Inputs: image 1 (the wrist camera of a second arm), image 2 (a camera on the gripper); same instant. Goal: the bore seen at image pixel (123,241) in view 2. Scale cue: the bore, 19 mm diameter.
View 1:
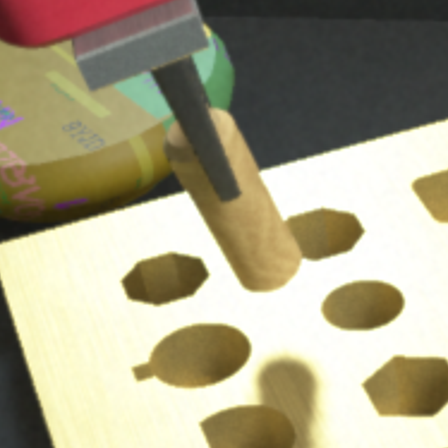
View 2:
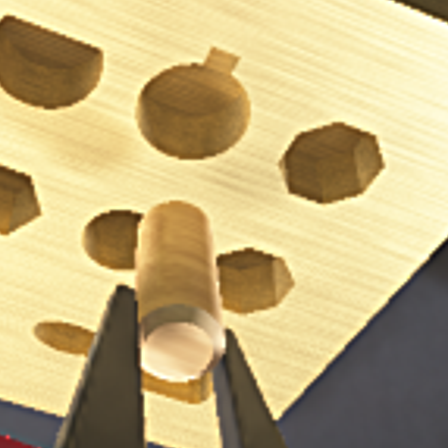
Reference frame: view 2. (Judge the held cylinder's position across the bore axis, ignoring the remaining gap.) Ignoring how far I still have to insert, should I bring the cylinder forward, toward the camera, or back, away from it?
I should bring it back.
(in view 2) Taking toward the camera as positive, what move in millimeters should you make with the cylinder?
-14.6 mm
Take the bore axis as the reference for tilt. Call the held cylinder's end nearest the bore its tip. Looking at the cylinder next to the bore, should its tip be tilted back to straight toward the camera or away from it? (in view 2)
Its tip should be tilted back toward the camera.
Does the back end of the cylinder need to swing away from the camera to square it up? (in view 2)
Yes
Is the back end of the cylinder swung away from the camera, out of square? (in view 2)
No
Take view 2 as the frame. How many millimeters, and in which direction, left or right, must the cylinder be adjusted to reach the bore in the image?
10.7 mm, left
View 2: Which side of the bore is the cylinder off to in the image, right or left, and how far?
Right, 10.7 mm
